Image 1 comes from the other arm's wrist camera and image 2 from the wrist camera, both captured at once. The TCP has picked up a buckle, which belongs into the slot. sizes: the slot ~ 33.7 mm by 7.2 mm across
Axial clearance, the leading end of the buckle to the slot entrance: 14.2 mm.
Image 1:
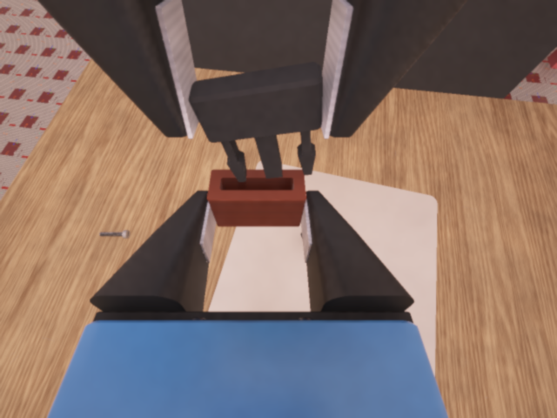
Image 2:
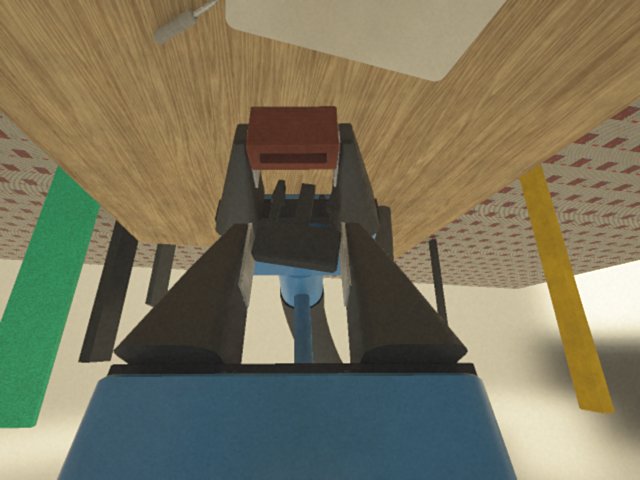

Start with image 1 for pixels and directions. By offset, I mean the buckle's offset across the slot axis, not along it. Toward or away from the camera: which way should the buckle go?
Away from the camera
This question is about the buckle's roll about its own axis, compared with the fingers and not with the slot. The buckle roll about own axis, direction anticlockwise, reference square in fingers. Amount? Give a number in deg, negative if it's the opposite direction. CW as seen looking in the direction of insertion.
0
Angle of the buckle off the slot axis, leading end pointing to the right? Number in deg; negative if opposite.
10
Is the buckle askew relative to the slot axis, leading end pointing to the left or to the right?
right
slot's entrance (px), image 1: (257, 183)
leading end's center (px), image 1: (274, 172)
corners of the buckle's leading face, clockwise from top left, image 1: (239, 169), (311, 162), (312, 174), (238, 182)
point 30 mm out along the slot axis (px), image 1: (253, 134)
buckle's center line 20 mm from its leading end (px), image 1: (265, 135)
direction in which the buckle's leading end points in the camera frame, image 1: [0.17, 0.49, 0.85]
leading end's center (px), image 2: (308, 187)
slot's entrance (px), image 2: (293, 158)
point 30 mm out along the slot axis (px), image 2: (291, 210)
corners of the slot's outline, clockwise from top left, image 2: (257, 153), (327, 153), (327, 163), (260, 163)
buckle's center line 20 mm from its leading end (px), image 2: (301, 222)
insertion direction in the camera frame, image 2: [0.00, -0.89, 0.46]
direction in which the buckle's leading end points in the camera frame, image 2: [0.16, -0.88, 0.45]
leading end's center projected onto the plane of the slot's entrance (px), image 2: (308, 164)
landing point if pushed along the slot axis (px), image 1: (273, 191)
